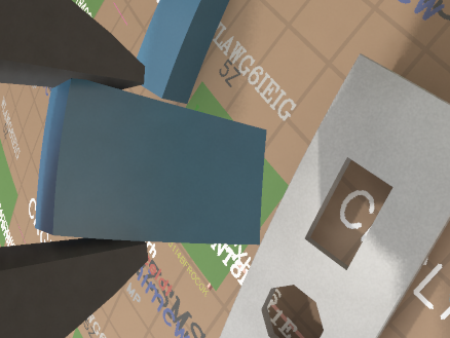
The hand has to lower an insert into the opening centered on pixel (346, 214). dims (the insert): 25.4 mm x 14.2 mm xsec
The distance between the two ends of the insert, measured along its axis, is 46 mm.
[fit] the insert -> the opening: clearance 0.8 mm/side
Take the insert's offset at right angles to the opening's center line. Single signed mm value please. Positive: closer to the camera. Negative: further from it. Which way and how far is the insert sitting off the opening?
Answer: -12
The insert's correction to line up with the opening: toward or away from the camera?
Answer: Toward
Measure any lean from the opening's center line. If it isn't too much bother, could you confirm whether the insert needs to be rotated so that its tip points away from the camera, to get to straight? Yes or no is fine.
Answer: Yes
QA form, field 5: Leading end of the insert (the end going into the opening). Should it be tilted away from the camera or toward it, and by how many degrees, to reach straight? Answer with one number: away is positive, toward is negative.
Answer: 12°
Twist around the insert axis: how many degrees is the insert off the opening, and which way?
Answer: 32°, counterclockwise
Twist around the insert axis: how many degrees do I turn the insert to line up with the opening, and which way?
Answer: 32°, clockwise
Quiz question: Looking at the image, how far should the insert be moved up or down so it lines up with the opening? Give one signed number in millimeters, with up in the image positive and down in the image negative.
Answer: -8 mm
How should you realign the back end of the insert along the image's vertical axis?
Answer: Tilt it down
